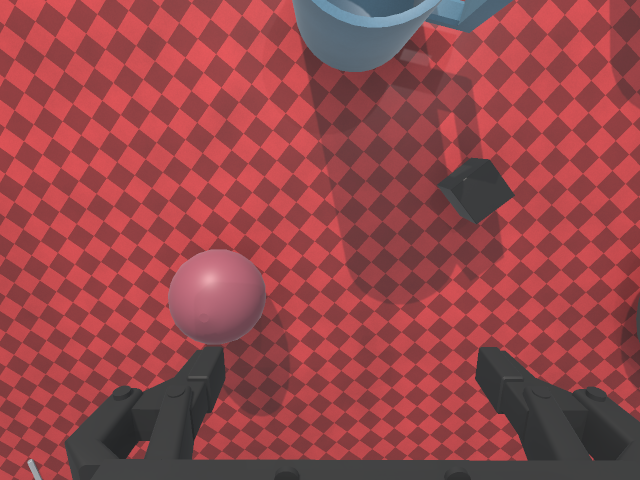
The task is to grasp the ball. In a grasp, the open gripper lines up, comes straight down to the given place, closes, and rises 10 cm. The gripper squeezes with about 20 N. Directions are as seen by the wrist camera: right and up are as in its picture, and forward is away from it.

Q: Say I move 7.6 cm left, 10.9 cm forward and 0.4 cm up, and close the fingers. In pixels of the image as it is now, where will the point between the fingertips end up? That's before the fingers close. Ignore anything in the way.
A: (220, 299)

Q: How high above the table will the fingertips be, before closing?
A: 2.5 cm

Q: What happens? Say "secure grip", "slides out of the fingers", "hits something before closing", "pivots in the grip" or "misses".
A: secure grip

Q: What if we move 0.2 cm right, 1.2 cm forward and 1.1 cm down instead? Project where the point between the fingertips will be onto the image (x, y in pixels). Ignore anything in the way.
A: (354, 380)

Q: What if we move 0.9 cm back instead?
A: (352, 373)

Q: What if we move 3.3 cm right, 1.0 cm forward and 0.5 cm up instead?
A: (434, 341)

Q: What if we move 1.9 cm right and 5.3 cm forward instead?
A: (380, 326)
